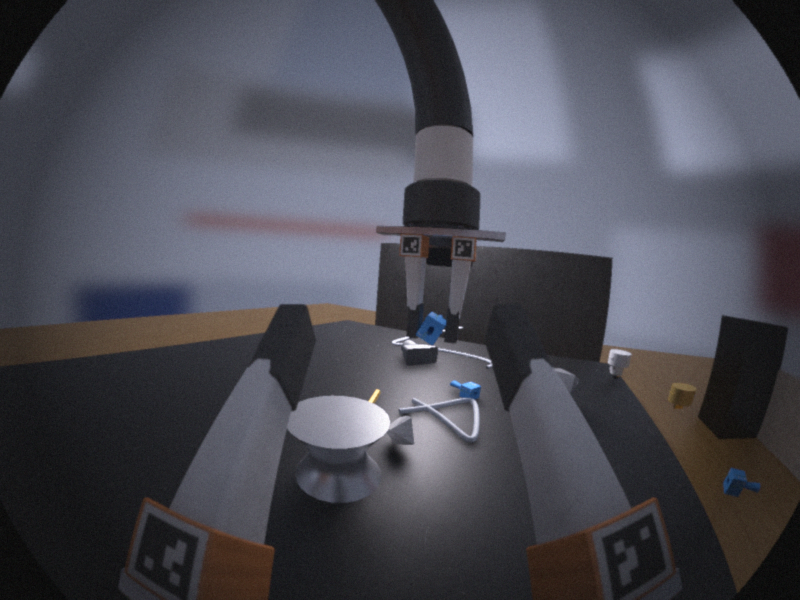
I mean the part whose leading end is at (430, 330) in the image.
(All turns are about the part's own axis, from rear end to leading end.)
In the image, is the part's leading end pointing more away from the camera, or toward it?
toward
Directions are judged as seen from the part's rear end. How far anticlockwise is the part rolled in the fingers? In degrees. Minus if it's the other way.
26.2
